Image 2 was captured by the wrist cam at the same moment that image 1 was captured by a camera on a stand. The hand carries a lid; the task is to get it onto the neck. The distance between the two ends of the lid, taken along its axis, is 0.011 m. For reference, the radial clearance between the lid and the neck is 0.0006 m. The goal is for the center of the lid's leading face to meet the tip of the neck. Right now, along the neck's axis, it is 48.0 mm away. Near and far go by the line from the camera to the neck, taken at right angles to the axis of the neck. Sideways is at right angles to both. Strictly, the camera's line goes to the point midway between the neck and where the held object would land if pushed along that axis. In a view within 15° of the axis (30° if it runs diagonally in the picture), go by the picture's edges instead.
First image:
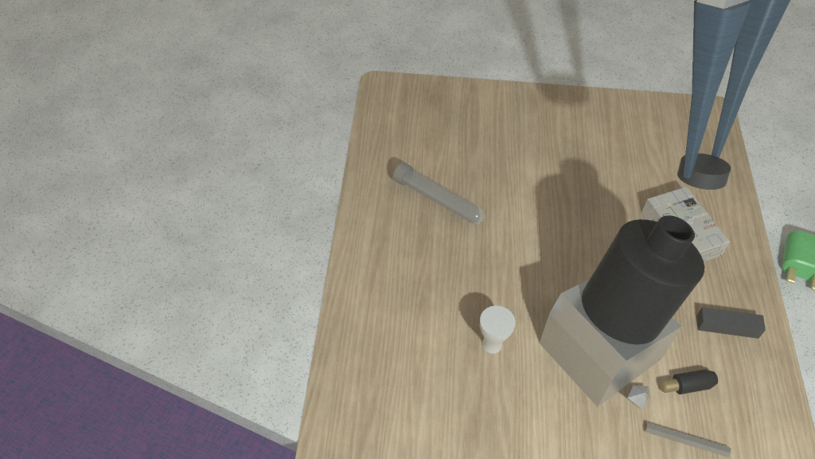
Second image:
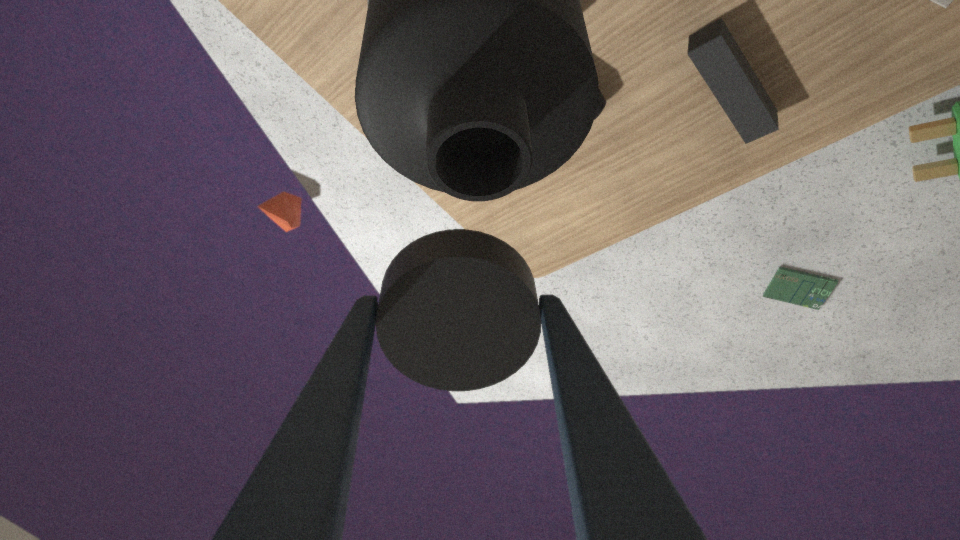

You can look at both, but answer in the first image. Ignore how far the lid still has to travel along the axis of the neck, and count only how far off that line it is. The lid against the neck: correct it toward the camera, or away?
away

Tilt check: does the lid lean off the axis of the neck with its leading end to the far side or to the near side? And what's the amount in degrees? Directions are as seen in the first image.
4° to the near side

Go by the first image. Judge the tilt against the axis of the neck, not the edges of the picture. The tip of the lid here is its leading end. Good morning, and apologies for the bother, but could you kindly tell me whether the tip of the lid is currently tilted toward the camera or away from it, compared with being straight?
Toward

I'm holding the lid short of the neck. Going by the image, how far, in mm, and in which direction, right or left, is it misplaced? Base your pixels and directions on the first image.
5.0 mm, left

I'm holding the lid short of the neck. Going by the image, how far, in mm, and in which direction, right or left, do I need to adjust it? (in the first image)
5.0 mm, right

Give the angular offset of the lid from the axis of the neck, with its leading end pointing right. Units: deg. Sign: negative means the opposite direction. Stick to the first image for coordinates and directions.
+16

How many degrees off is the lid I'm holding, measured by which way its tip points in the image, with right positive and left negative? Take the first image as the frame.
16°
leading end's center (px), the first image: (701, 178)
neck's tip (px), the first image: (677, 228)
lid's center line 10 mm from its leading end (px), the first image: (705, 165)
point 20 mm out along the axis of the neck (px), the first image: (690, 208)
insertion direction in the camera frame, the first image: [-0.23, 0.69, 0.68]
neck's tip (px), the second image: (479, 163)
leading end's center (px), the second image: (458, 296)
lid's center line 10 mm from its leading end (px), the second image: (458, 324)
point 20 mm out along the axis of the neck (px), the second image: (480, 217)
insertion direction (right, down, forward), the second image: [-0.02, -0.74, 0.67]
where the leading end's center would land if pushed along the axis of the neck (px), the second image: (458, 151)
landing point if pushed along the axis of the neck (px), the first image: (669, 227)

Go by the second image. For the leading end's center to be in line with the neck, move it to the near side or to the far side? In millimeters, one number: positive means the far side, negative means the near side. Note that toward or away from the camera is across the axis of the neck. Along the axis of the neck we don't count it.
+4.0

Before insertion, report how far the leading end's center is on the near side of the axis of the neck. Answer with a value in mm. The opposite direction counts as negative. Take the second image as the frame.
+4.0
